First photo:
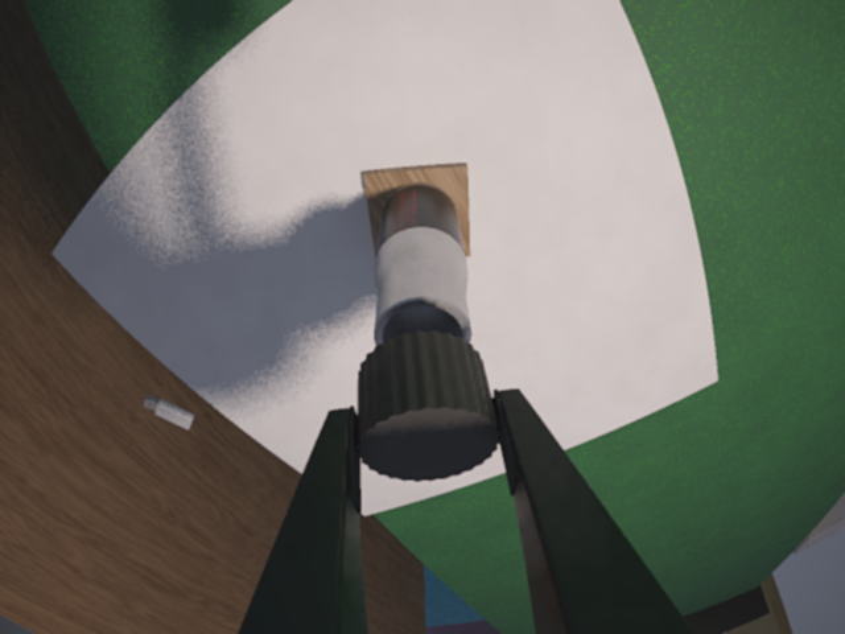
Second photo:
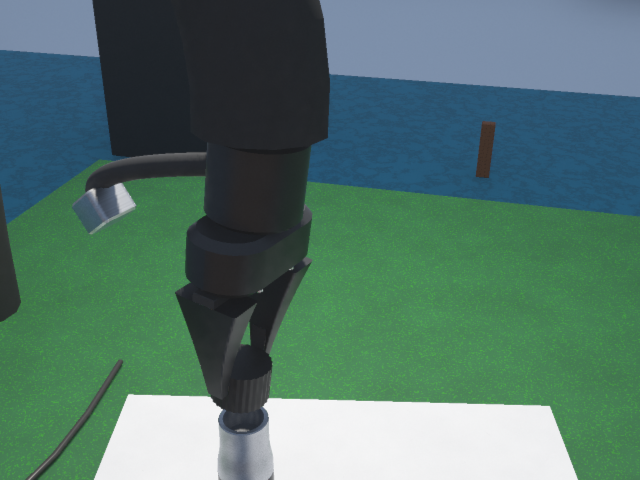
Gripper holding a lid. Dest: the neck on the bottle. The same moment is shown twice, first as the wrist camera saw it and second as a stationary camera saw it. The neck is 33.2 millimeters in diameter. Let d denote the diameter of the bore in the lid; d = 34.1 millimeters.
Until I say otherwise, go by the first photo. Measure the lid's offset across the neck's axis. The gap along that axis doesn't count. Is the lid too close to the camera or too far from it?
Too close
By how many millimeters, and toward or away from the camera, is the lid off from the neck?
1.6 mm toward the camera.
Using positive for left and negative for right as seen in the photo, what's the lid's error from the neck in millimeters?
+0.8 mm
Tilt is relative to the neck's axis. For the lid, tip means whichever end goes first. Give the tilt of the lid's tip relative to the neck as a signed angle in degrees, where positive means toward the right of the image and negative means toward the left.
-4°
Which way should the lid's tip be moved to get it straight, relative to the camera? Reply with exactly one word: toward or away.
away
